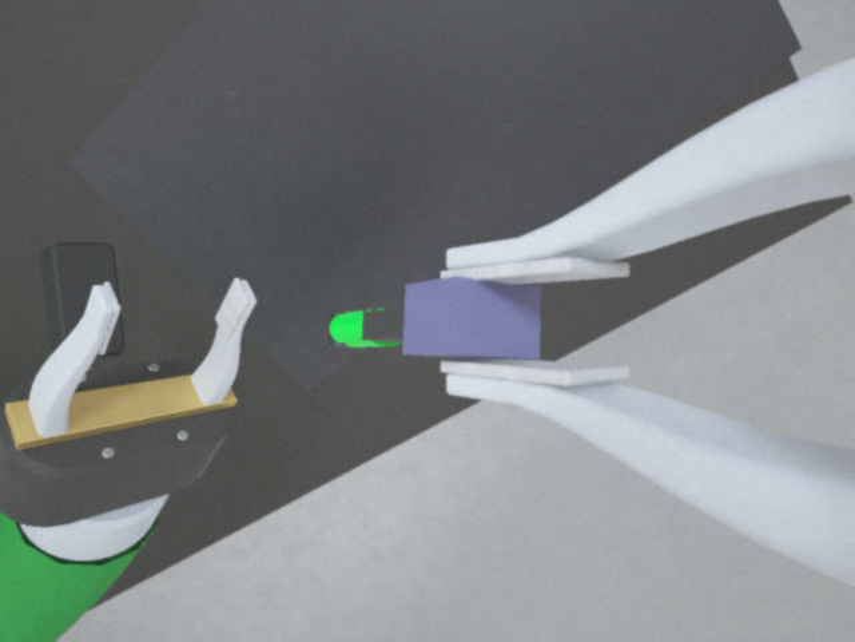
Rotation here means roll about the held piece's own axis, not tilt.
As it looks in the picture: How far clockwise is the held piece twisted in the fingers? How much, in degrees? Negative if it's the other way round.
4

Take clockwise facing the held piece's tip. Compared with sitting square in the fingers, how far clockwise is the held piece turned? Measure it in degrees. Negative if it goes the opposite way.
-4

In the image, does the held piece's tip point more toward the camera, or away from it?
away
